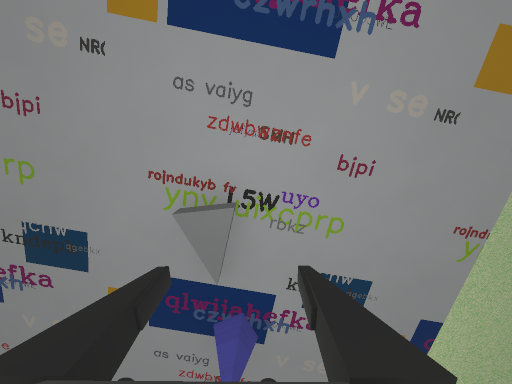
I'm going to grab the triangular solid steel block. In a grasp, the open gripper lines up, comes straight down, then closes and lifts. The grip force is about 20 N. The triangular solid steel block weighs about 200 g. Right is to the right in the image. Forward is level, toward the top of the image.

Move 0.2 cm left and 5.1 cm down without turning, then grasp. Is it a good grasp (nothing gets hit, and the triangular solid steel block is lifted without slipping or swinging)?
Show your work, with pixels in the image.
Open fingertips: (195, 235) and (282, 234)
Their height above the table: 0.9 cm
Way in: a finger hits the triangular solid steel block at (193, 244).
Answer: No

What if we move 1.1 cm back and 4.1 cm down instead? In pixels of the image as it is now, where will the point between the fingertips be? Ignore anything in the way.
(240, 252)

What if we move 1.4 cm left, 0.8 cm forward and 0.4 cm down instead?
(210, 258)
